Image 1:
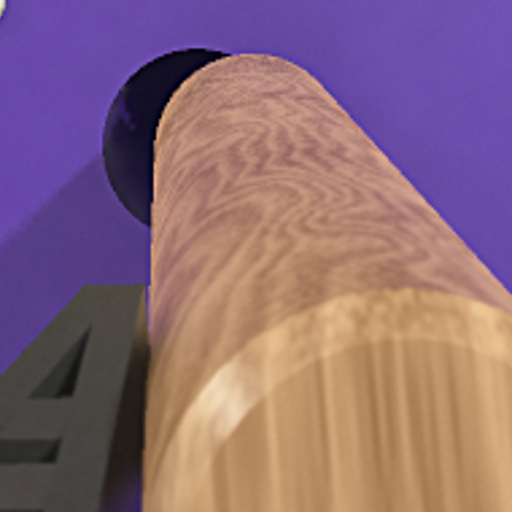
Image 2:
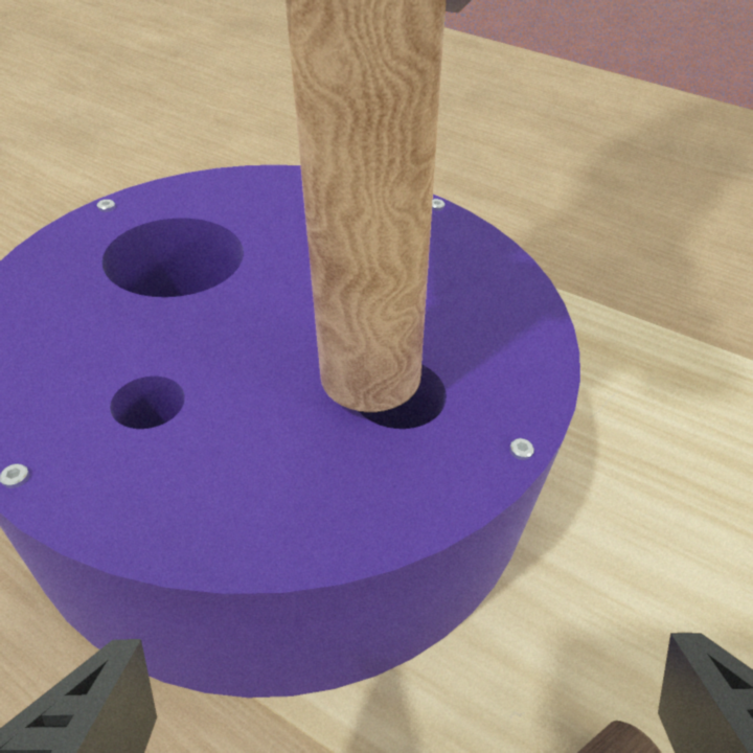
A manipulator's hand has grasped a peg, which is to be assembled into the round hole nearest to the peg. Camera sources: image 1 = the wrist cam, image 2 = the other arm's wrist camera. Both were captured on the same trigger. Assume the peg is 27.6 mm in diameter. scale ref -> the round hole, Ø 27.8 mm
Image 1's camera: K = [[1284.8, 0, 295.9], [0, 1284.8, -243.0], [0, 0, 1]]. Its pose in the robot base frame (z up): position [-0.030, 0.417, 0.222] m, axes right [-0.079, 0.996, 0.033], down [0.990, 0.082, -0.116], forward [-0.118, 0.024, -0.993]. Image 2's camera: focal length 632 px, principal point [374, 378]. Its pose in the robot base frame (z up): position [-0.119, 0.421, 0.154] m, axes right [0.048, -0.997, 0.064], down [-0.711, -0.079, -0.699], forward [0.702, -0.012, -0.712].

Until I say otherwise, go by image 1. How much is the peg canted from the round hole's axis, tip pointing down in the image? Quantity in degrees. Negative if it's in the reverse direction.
0

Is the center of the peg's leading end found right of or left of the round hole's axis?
right

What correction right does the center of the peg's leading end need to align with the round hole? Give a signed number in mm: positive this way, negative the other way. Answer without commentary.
-8

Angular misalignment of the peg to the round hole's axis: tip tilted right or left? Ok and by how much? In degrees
left, 4°

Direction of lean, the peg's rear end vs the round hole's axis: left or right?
right
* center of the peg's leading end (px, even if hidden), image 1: [249, 148]
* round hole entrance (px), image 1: [195, 143]
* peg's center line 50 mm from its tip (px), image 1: [280, 233]
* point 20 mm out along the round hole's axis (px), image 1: [188, 170]
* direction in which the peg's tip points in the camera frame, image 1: [-0.10, 0.12, 0.99]
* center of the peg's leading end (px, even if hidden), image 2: [370, 379]
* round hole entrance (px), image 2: [397, 391]
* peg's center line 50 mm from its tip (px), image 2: [368, 221]
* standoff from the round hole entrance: 5 mm
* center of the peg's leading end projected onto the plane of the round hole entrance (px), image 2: [369, 391]
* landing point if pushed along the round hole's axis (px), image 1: [249, 142]
